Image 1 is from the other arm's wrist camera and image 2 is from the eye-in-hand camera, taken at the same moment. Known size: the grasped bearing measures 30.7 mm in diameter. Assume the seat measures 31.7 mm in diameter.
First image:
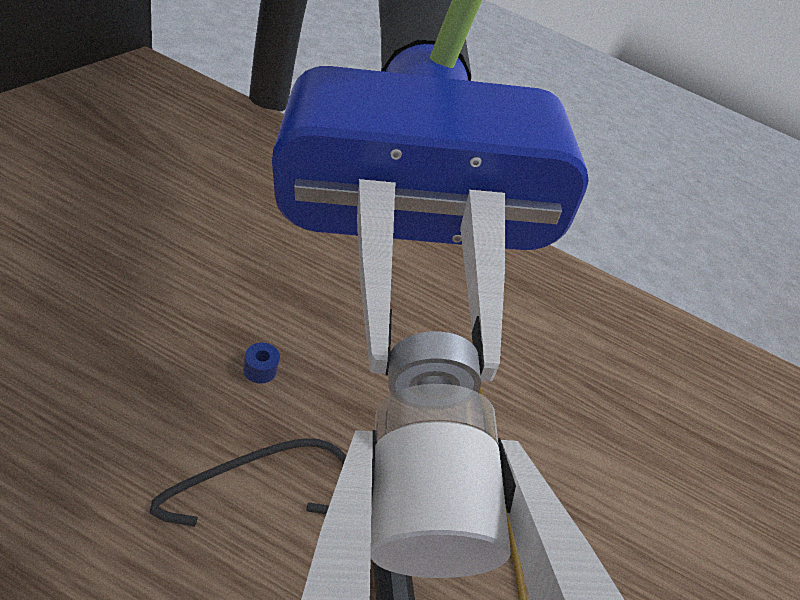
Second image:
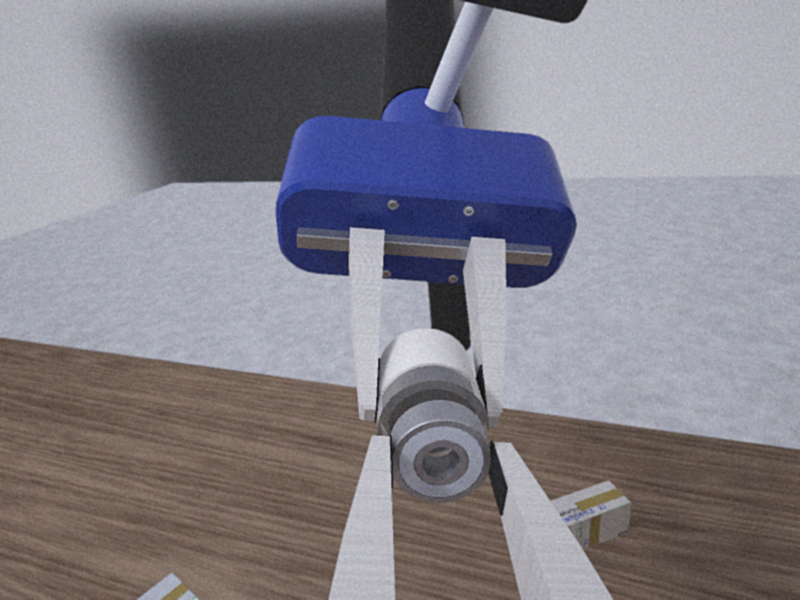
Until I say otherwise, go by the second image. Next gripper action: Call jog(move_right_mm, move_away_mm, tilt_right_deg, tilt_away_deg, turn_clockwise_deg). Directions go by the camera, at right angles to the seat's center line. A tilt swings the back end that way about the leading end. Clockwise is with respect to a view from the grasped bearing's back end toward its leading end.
jog(-0.9, 2.3, 0, 0, 0)
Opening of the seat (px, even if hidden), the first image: [435, 416]
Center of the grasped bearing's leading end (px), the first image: [434, 385]
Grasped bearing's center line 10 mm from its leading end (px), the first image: [433, 360]
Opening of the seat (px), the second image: [433, 429]
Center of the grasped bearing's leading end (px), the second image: [437, 441]
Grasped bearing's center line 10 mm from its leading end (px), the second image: [441, 461]
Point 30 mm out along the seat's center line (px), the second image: [442, 489]
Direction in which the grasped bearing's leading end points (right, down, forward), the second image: [-0.04, -0.35, 0.94]
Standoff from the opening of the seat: 10.1 mm
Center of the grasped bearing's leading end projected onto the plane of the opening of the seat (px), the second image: [434, 423]
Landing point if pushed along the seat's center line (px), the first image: [435, 412]

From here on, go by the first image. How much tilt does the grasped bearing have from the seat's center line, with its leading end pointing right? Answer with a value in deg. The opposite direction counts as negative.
0
